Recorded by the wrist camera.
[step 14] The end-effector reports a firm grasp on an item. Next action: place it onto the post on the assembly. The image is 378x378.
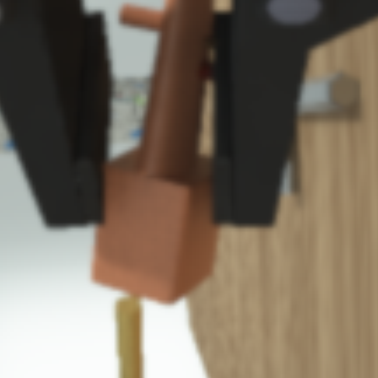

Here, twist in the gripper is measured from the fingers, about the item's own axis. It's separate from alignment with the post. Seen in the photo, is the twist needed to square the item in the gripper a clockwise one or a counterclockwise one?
It's a counterclockwise twist.
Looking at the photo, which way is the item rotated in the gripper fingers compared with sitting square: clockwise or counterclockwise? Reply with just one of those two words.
clockwise
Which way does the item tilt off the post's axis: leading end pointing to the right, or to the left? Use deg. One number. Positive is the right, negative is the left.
-8.3
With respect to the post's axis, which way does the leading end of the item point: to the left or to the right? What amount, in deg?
left, 8.3°
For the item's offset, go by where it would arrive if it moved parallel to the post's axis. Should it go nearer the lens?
No
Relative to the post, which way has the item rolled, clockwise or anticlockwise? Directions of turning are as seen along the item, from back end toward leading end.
clockwise
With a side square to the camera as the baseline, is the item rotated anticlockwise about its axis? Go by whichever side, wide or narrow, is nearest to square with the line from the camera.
no
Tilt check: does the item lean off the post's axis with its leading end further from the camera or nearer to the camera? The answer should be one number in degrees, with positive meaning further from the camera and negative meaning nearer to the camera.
0.0
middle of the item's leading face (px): (152, 278)
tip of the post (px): (128, 304)
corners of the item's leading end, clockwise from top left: (87, 282), (134, 250), (214, 274), (172, 309)
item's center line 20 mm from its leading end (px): (172, 130)
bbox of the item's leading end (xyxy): [87, 250, 214, 309]
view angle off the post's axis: 64.6°
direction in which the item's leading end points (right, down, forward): [-0.15, 0.89, 0.43]
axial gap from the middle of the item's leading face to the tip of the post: 4.5 mm
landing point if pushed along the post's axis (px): (153, 309)
